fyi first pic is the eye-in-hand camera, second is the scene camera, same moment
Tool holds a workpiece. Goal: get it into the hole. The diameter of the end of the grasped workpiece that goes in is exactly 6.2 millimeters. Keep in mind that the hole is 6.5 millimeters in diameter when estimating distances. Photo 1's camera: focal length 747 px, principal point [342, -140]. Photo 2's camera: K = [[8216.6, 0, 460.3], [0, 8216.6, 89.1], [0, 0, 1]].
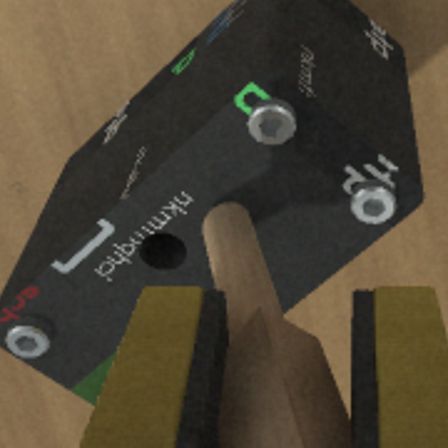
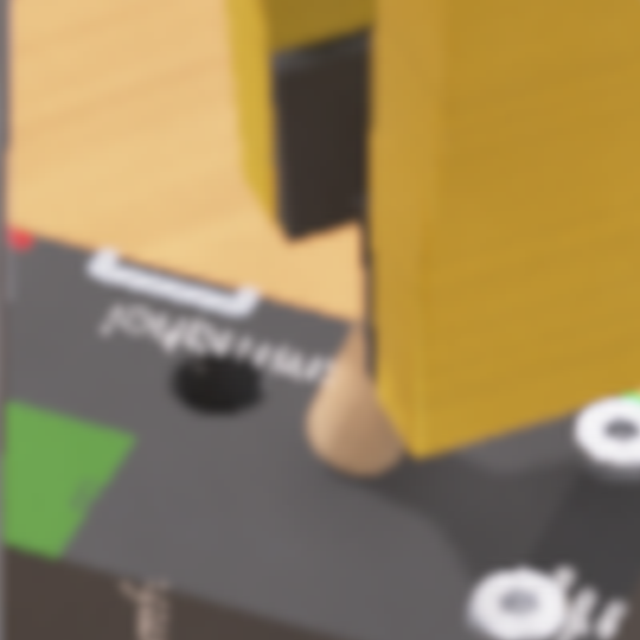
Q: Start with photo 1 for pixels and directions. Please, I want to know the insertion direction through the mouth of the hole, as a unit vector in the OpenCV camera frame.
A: [0.00, -0.32, 0.95]
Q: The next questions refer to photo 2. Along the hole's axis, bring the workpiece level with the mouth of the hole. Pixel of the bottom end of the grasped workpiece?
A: [356, 447]
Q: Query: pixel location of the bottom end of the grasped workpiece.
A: [356, 432]
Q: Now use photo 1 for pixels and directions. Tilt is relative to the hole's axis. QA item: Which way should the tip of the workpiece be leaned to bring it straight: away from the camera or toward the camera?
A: The tip should be leaned 14° toward the camera.
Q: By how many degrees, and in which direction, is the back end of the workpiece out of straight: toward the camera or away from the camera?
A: 14°, toward the camera
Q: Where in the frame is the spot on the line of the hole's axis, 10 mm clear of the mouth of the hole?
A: [144, 318]
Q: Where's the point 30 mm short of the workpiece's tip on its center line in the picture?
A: [282, 418]
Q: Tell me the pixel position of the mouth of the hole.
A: [162, 251]
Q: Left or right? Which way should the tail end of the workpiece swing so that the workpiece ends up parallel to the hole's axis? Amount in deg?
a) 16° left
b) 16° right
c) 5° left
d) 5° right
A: a
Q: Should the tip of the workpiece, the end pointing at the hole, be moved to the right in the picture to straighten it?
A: Yes
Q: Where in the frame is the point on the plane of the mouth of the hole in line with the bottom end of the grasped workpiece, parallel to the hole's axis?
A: [227, 217]
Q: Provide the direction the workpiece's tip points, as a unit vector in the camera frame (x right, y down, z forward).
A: [-0.32, -0.15, 0.94]
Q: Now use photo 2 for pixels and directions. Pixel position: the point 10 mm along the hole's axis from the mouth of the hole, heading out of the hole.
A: [219, 263]
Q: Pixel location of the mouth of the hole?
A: [219, 383]
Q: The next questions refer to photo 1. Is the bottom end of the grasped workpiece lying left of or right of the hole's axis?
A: Right
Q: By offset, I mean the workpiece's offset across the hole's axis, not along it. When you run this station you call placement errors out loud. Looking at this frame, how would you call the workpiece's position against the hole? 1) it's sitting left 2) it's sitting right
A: 2
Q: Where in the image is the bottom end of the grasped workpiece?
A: [226, 224]
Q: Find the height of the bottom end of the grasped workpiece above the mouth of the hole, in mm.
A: 1.3 mm
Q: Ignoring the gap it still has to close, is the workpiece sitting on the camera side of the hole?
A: Yes
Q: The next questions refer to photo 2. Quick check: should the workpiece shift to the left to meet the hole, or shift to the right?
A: It should shift to the left.
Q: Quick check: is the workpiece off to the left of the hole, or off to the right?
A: It's off to the right.
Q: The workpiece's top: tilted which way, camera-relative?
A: Toward the camera.
